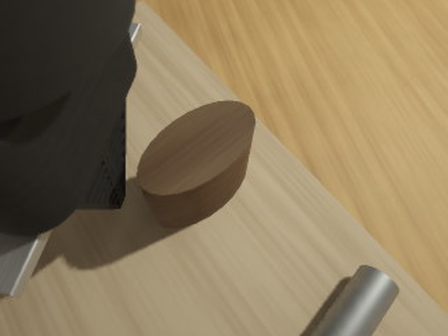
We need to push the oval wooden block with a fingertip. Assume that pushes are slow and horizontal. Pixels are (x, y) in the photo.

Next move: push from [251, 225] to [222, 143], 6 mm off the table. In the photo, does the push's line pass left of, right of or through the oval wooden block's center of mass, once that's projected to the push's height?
Right of it

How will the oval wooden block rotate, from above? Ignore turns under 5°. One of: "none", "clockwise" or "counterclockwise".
counterclockwise
